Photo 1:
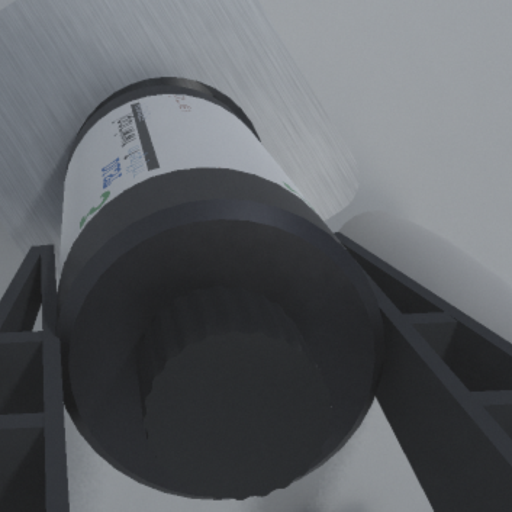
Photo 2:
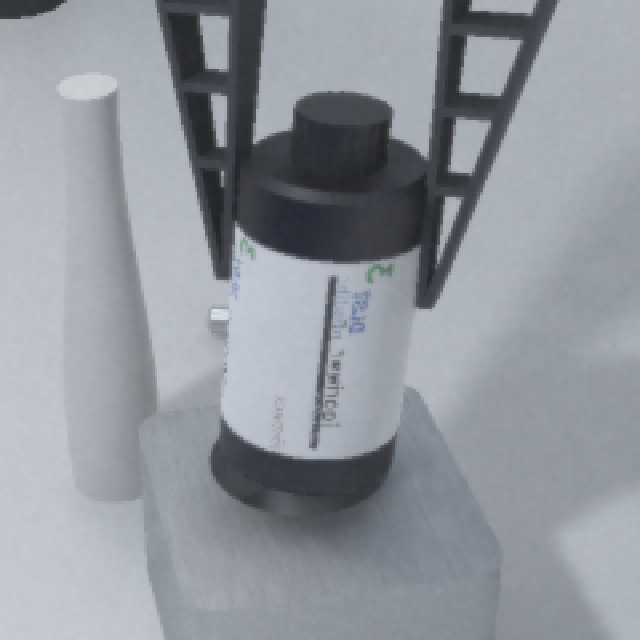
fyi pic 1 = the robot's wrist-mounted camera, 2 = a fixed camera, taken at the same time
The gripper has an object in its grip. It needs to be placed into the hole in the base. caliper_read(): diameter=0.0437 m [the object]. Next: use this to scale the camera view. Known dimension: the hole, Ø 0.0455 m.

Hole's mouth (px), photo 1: (167, 176)
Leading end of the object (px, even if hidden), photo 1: (162, 178)
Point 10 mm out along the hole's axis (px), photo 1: (174, 185)
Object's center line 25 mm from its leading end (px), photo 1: (174, 218)
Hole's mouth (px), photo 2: (299, 459)
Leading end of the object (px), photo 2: (304, 452)
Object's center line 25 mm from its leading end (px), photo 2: (314, 366)
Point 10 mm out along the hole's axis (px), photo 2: (299, 427)
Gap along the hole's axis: 2.6 mm
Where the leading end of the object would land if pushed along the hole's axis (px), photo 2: (304, 460)
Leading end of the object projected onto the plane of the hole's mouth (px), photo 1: (160, 176)
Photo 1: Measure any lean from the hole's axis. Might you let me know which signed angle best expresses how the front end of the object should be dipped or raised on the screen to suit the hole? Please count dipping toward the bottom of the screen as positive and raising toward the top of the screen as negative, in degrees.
+6.3°
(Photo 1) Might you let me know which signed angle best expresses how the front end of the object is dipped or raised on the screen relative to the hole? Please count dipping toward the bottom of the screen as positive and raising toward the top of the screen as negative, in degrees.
-6.3°
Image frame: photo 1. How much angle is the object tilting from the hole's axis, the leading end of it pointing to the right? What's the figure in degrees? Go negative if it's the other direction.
3.0
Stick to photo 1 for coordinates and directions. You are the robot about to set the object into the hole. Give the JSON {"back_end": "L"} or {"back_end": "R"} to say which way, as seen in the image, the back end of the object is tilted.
{"back_end": "L"}
